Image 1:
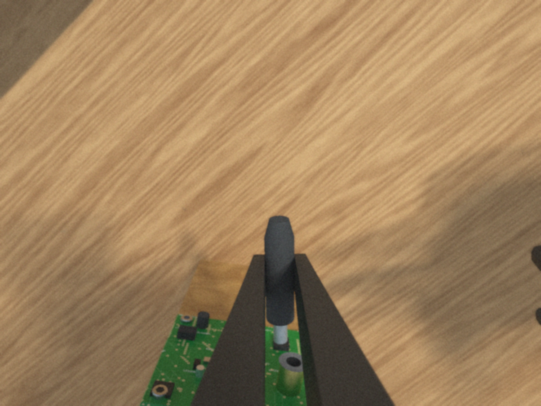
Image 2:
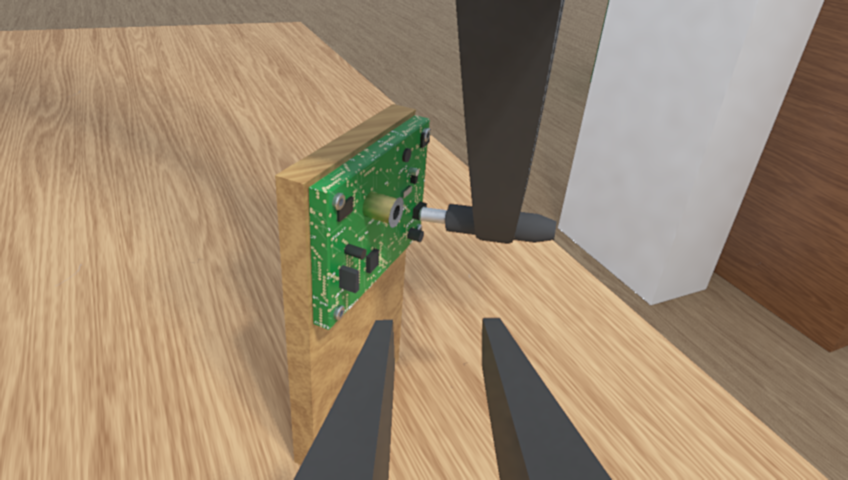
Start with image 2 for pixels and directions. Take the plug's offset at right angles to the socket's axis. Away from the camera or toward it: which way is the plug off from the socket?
away
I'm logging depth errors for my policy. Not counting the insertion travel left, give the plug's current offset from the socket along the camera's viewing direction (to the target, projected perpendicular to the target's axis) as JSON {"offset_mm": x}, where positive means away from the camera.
{"offset_mm": 6.3}
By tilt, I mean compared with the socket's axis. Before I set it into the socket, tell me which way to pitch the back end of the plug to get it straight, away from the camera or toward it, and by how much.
Toward the camera by 7°
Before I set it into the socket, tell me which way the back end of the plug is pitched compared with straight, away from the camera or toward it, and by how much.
Away from the camera by 7°
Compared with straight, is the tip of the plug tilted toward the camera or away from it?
The tip is tilted 7° toward the camera.
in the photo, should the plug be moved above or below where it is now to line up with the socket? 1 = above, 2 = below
2
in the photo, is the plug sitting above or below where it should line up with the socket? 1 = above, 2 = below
1
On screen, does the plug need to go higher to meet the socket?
No
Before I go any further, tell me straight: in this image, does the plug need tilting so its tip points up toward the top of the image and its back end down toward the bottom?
Yes
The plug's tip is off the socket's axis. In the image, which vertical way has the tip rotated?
Down
